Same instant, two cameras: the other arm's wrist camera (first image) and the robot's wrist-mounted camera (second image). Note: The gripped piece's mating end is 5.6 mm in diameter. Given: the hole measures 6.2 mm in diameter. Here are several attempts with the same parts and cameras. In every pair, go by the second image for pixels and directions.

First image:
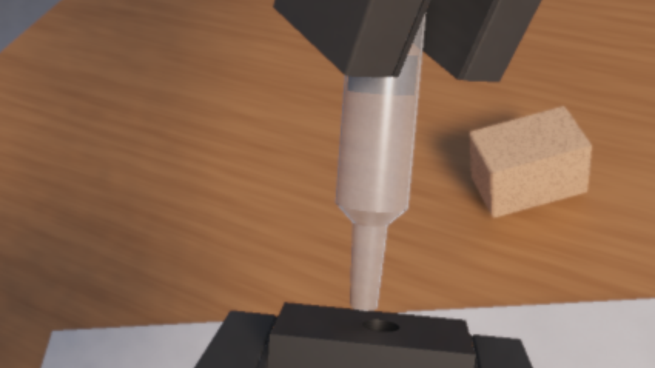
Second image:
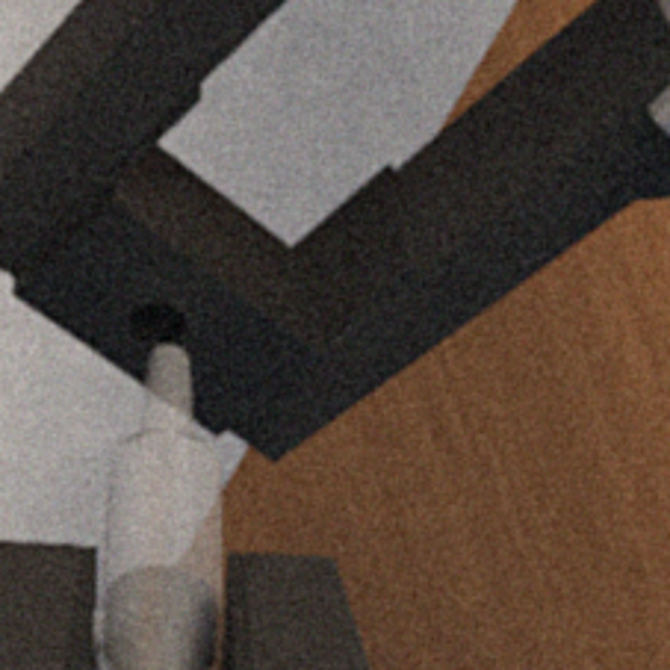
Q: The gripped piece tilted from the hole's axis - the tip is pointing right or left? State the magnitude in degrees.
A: 0.1° left
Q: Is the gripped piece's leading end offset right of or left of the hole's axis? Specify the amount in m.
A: 0.0014 m right
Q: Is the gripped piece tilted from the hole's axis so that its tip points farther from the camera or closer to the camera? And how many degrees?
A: 0.1° closer
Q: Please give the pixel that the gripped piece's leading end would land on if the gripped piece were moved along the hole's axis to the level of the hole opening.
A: (169, 346)
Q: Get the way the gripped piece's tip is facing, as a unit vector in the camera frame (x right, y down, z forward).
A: [0.10, -0.65, 0.76]

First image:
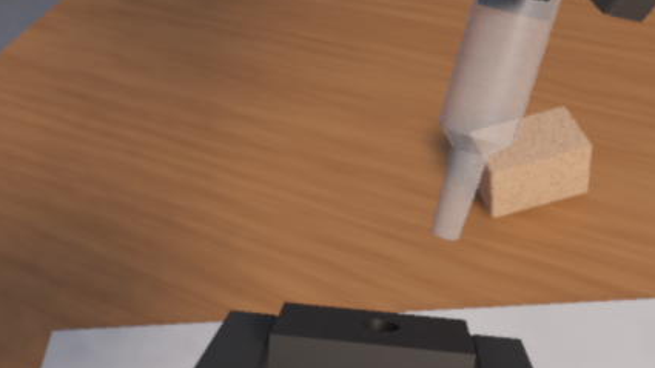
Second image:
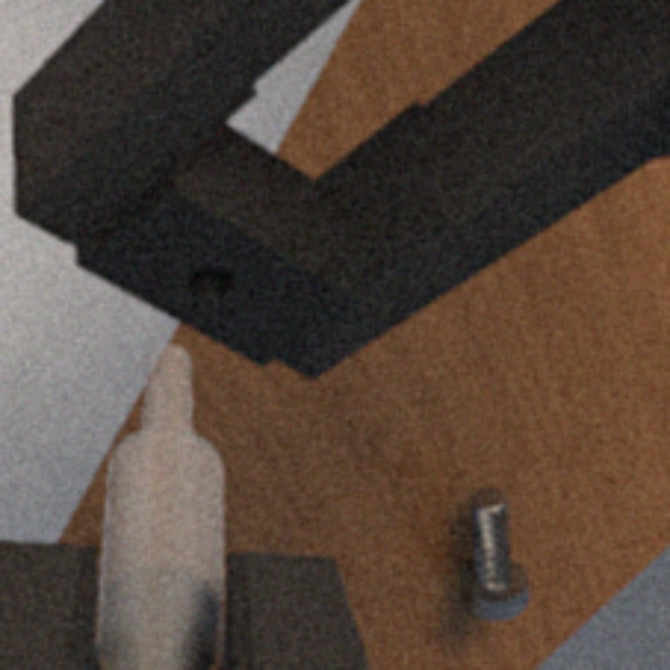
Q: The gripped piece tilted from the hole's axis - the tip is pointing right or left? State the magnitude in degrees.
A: 2.5° right
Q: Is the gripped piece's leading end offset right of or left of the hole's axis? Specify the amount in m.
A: 0.0052 m left
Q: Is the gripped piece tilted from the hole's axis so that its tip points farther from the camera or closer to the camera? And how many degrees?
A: 11.9° farther
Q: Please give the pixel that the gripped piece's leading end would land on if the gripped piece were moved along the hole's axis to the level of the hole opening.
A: (165, 247)
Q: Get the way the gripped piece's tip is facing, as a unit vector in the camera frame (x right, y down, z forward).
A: [0.10, -0.65, 0.75]

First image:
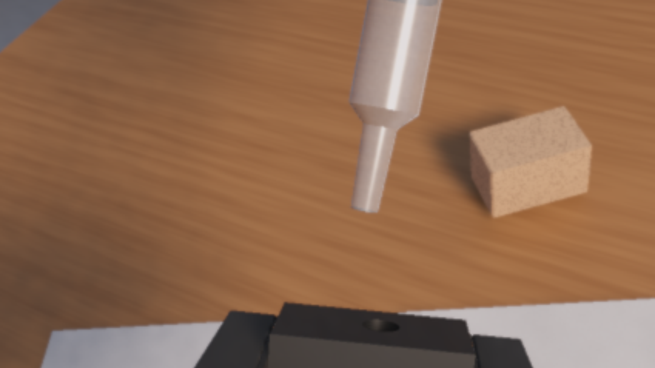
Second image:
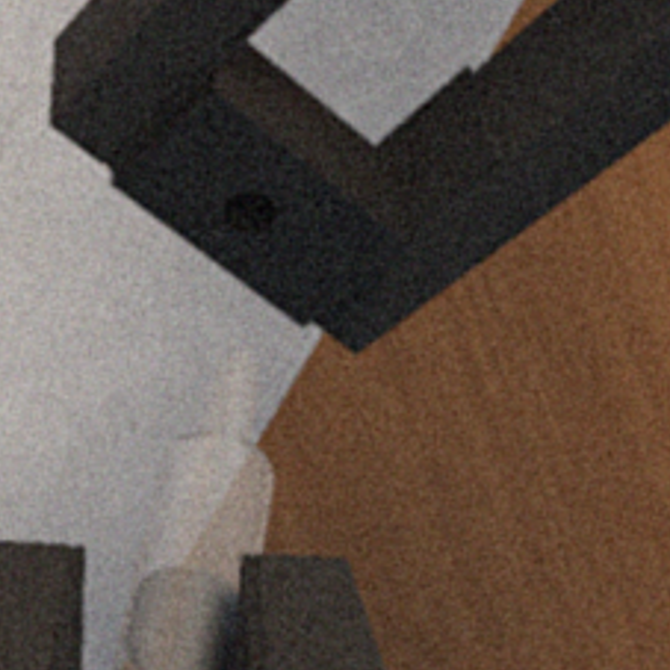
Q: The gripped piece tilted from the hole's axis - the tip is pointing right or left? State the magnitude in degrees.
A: 7.9° right
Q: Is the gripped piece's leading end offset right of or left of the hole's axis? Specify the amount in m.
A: 0.0016 m left
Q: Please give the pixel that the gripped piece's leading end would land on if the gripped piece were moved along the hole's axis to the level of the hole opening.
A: (237, 266)
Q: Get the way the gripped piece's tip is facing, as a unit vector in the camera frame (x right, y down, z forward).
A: [0.23, -0.64, 0.74]

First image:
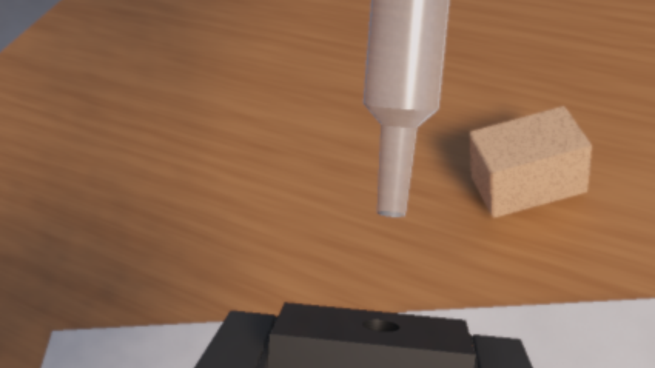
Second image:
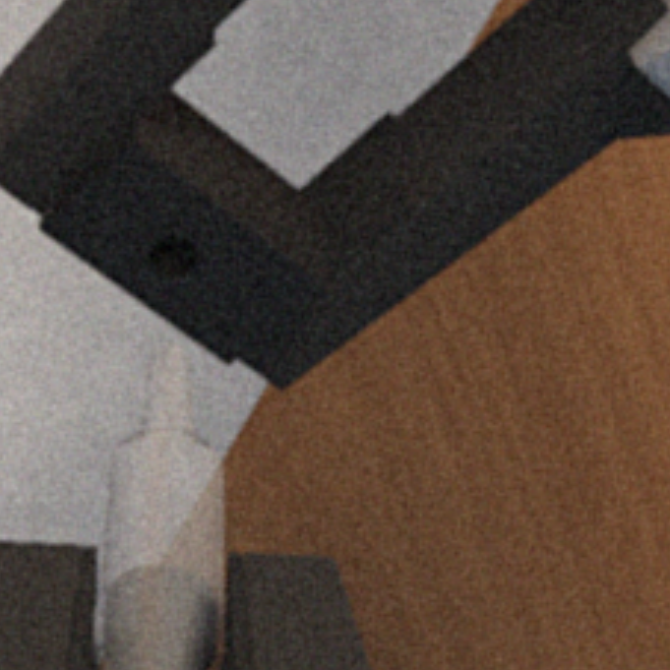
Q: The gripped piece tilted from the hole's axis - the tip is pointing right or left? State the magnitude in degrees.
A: 0.0°
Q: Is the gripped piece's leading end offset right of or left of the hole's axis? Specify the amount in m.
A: 0.0000 m
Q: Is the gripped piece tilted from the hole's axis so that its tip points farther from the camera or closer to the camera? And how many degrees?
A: 0.0°
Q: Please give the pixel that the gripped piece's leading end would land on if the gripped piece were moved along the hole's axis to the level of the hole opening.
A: (173, 257)
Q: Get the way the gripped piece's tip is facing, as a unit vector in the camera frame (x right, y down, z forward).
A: [0.10, -0.65, 0.75]

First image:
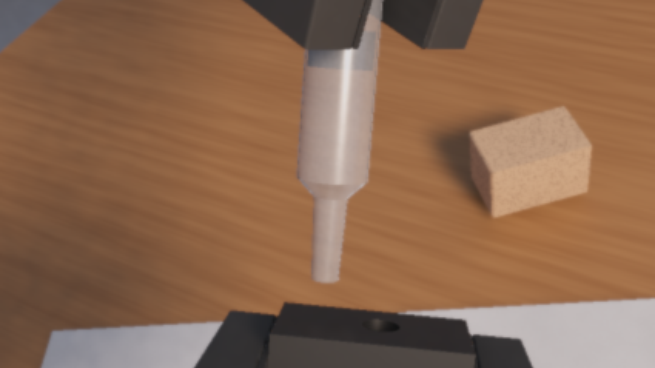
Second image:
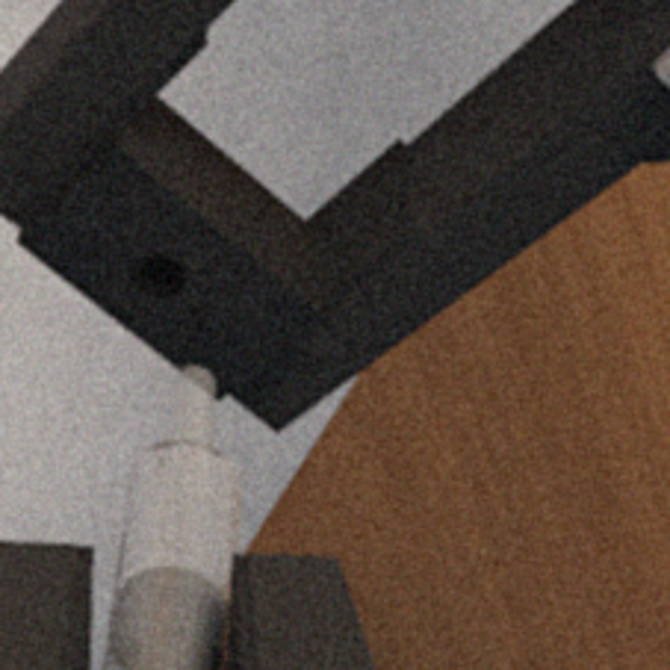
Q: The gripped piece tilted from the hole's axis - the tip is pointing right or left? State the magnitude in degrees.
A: 0.0°
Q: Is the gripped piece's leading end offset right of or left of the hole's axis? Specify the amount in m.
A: 0.0052 m right
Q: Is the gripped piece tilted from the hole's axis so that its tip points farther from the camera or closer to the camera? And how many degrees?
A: 0.0°
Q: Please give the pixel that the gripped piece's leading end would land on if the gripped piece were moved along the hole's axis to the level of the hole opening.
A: (197, 351)
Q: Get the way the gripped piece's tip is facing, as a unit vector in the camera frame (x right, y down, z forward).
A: [0.15, -0.59, 0.79]

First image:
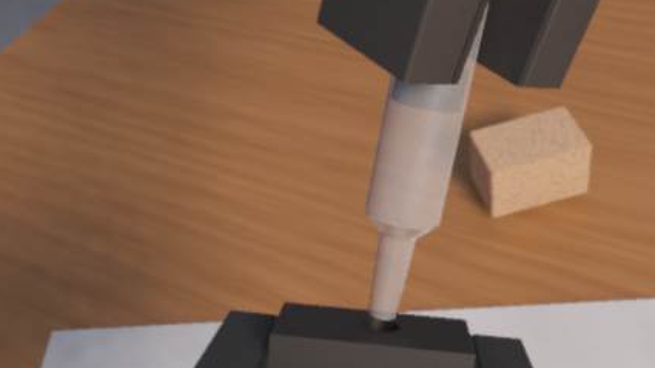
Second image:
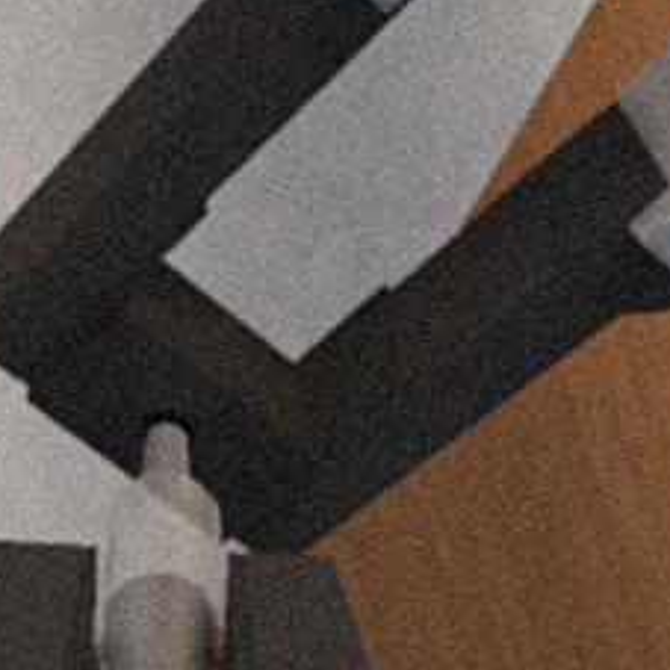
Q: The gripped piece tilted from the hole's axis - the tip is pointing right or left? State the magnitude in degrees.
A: 0.0°
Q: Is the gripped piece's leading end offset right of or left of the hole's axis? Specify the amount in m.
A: 0.0002 m right
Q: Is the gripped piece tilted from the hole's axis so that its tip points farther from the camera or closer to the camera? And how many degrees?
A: 9.2° farther
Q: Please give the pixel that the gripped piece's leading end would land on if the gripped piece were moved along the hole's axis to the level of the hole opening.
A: (166, 430)
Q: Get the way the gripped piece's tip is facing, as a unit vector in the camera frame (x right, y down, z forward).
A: [0.10, -0.43, 0.90]
